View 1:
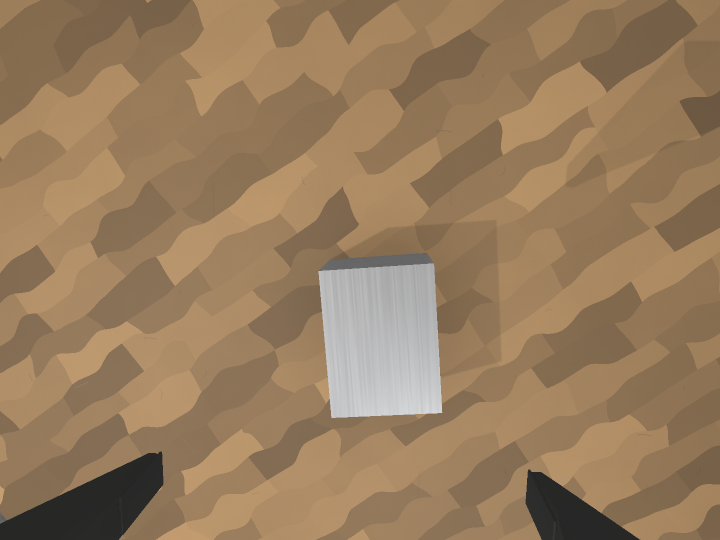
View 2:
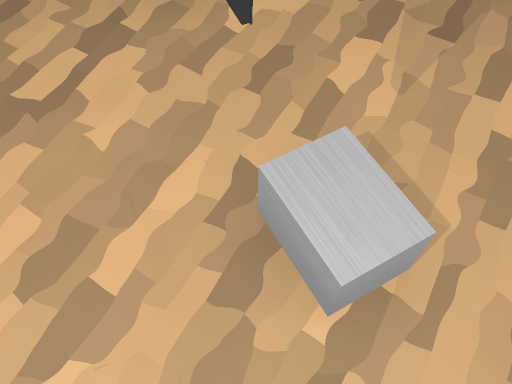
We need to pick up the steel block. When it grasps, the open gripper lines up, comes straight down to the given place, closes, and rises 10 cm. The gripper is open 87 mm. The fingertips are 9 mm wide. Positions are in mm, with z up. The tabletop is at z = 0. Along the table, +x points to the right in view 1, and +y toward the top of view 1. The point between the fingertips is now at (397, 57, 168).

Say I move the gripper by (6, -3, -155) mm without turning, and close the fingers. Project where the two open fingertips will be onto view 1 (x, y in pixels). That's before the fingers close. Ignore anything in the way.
(300, 321) and (458, 327)

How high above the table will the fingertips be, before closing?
14 mm

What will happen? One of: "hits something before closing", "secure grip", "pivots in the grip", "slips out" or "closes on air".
secure grip

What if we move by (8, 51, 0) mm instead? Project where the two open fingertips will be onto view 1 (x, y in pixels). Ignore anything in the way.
(185, 258) and (577, 268)

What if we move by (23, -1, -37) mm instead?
(289, 410) and (570, 422)

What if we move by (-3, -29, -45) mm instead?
(220, 474) and (476, 487)

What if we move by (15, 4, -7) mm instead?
(233, 439) and (583, 456)

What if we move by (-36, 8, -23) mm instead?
(79, 395) and (376, 408)

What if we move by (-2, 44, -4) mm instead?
(152, 285) and (524, 296)
